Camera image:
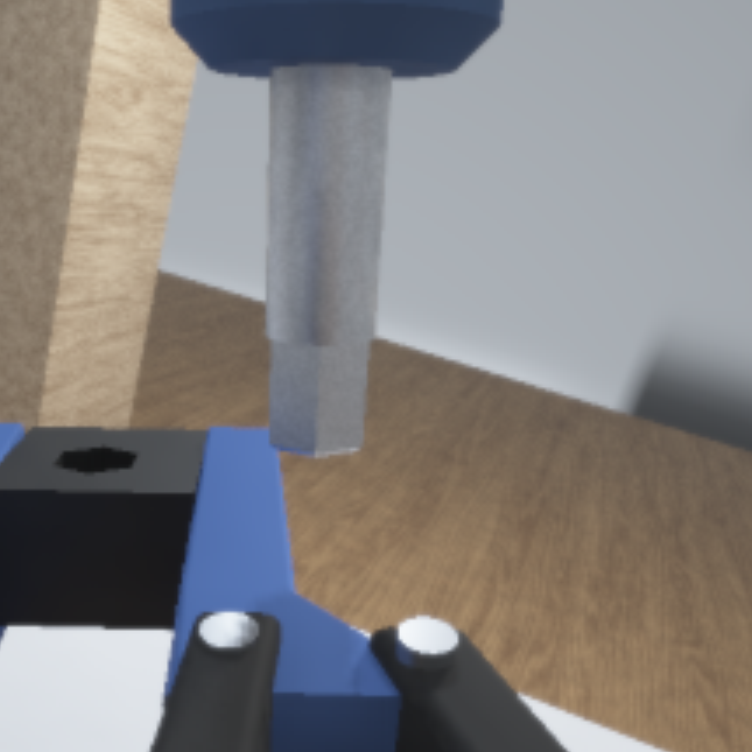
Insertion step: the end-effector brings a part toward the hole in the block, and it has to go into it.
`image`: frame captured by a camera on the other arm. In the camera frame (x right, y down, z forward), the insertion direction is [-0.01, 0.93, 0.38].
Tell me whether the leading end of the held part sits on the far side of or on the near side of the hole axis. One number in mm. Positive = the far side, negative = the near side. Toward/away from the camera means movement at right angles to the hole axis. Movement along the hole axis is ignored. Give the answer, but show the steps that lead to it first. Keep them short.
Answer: Tip at [315, 443], hole at [96, 459]
Gap along the axis ≈ 7.6 mm
Pushed straight in, it lands at [311, 519]
Its miss has a component of 60.8 px to the near side
Scale that way ≈ 3.18 px/mm
Offset = 60.8 / 3.18 = 19.1 mm
=> -19.1

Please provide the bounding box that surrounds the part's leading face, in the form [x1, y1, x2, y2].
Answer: [275, 431, 355, 456]

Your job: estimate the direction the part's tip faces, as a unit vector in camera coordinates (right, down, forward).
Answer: [-0.01, 0.93, 0.38]
